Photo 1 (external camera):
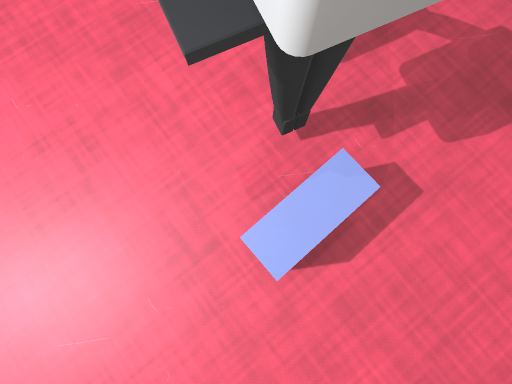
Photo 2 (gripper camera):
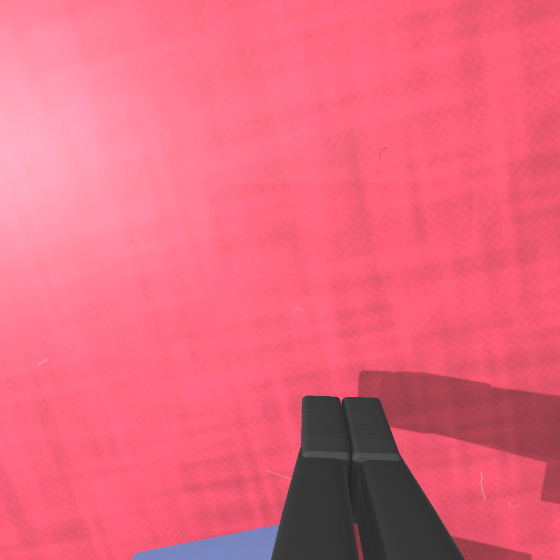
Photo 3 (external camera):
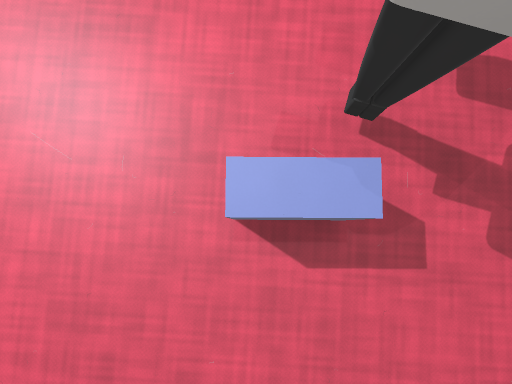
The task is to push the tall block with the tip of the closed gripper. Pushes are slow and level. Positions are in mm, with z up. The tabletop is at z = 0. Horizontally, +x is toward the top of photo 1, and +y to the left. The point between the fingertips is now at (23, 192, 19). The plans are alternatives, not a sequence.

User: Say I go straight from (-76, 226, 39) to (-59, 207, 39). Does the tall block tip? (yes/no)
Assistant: no

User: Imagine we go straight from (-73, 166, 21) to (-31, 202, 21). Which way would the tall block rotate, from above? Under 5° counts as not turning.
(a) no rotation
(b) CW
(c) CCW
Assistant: b

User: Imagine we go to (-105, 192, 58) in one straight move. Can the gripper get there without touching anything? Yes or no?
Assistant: No

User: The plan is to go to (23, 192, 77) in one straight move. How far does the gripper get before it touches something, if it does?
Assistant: All the way

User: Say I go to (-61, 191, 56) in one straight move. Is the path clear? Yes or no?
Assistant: No

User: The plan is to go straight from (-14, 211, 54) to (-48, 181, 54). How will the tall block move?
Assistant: It starts to tip over.

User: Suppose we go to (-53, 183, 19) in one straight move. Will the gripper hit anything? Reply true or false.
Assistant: true
